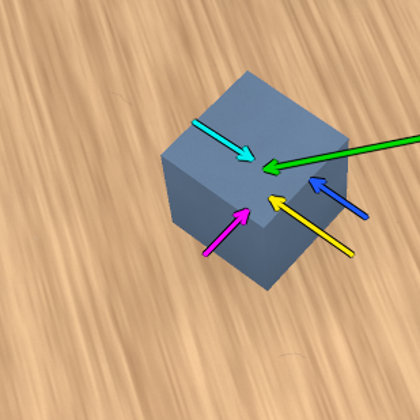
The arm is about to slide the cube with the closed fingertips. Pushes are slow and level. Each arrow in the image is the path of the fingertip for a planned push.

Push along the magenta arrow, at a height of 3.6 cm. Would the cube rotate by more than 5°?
Yes.
